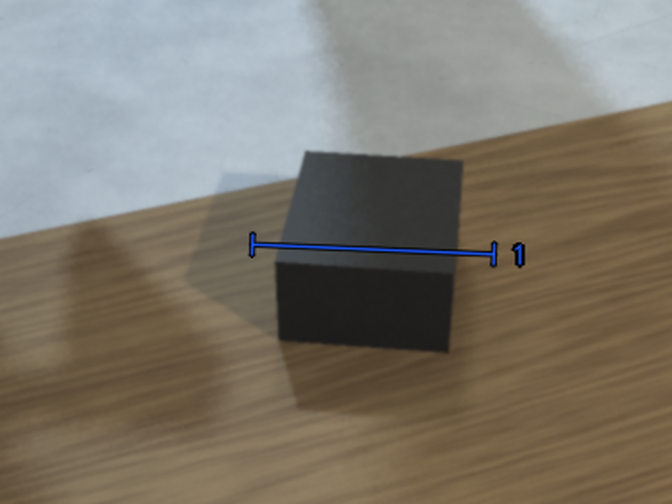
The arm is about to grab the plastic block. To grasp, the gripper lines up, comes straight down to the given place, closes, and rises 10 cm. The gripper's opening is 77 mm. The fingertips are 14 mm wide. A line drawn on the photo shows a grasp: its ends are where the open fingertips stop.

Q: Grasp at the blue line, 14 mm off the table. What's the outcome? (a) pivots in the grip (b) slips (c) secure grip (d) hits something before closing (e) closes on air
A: c
